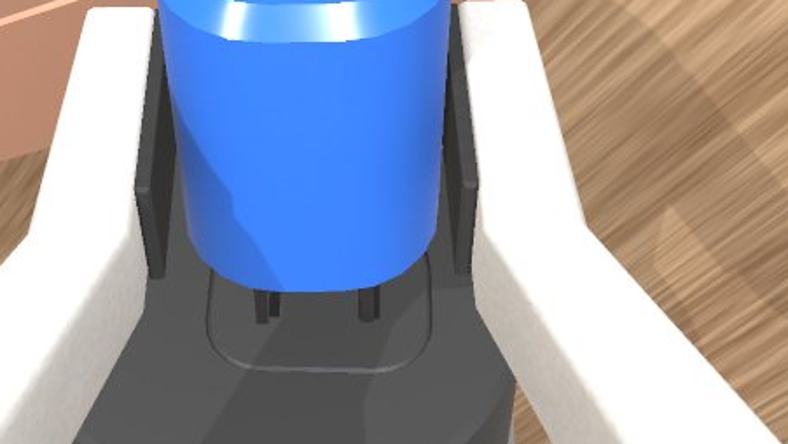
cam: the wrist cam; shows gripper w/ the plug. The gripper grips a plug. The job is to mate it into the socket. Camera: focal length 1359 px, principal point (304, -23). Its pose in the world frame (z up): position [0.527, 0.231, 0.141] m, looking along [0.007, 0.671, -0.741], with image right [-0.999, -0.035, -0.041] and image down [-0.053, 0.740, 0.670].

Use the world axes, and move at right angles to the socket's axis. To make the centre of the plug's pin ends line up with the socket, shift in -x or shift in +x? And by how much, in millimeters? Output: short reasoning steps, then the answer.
Move right ≈ 0.6 mm, along [-1.00, -0.06, -0.06]
Move away from the camera ≈ 4.4 mm, along [0.06, 0.00, -1.00]
x: 0.6 × -1.0 + 4.4 × 0.06 = -0.3 mm
Answer: -x, 0.3 mm
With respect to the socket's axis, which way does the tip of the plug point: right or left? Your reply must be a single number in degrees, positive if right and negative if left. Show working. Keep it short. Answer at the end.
Tip at (314, 303)
30 mm back along its center line: (309, 140)
If it were straight, that would be at (309, 142)
The difference has a component of 0.1 px right
At about 9.21 px/mm, that's 0.1 / 9.21 = 0.0 mm
Its rear end leans asin(0.0 / 30) = 0° that way
Answer: 0
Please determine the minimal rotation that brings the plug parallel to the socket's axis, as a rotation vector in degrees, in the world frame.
[0, 0, 0]
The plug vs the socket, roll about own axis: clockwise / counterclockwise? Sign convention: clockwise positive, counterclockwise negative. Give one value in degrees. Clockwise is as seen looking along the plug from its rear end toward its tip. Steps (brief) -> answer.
Across its tip, its midline runs from (257, 303) to (372, 302)
Matched to the socket, that would run from (257, 301) to (372, 304)
So it's rolled about 2° counterclockwise
Answer: -2
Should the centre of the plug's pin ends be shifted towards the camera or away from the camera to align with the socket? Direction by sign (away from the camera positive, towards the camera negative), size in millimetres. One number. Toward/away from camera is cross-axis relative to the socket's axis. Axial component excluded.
4.4
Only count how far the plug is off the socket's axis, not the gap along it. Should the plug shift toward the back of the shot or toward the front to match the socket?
Toward the back
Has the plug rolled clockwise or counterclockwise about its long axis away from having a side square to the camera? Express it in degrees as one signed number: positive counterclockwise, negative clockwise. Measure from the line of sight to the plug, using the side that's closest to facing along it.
-1
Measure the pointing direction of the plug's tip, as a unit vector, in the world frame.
[-0.06, 1.00, 0.01]
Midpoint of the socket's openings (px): (319, 292)
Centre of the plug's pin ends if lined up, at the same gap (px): (319, 273)
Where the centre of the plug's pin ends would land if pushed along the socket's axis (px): (315, 322)
